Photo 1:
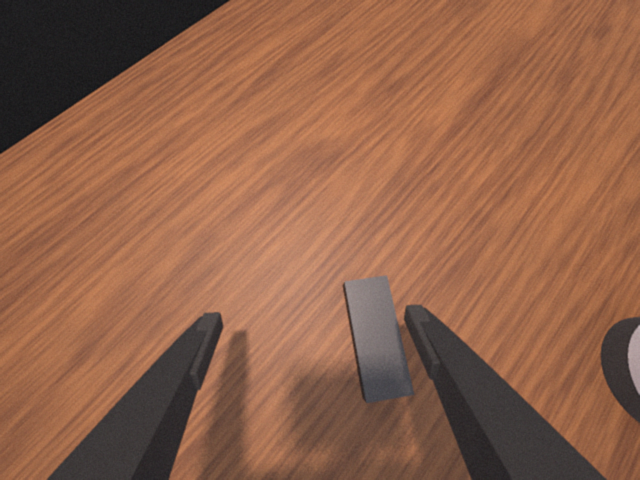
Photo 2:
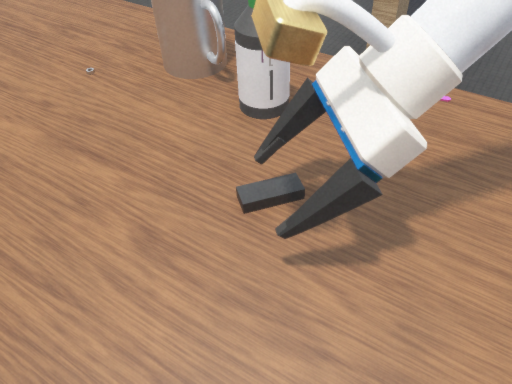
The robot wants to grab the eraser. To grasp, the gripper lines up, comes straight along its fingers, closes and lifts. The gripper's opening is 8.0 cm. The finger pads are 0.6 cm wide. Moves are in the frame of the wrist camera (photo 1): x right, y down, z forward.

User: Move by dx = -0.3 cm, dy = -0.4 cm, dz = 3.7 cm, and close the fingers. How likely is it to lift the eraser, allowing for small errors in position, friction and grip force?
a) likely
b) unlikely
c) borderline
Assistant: b

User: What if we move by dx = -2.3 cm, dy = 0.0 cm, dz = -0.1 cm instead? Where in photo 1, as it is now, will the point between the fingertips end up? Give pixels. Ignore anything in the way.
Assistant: [262, 316]
